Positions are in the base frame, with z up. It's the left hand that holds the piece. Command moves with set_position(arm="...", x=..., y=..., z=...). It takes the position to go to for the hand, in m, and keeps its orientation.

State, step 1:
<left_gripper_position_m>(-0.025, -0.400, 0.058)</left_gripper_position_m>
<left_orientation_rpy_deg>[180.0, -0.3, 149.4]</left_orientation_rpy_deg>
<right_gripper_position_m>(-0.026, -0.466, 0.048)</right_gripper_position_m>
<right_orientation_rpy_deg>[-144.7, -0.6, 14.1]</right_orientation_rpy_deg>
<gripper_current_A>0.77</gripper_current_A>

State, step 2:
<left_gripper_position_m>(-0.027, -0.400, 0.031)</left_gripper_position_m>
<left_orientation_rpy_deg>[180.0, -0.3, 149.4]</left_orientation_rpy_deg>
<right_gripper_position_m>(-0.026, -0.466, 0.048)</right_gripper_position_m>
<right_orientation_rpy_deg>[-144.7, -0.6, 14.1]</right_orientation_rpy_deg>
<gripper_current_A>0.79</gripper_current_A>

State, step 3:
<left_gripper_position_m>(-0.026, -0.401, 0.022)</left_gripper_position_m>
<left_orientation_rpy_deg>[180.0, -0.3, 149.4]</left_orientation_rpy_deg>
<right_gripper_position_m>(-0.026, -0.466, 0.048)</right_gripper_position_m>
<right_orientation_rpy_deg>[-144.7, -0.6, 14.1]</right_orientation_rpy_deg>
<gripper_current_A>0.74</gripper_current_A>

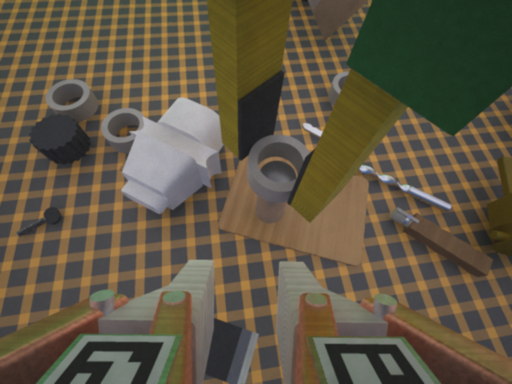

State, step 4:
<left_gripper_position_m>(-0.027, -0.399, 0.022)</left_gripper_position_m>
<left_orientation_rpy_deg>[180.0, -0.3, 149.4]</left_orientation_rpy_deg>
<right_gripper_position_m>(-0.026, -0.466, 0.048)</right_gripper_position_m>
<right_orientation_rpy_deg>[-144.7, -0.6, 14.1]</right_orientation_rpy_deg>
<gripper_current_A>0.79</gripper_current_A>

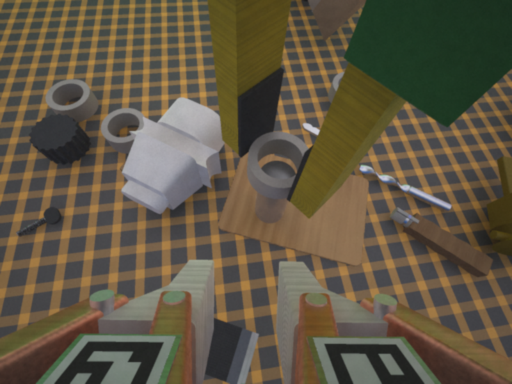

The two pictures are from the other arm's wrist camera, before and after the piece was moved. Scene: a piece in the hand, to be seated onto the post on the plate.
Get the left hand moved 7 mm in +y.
set_position(arm="left", x=-0.027, y=-0.392, z=0.022)
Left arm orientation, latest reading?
[180.0, -0.3, 149.4]
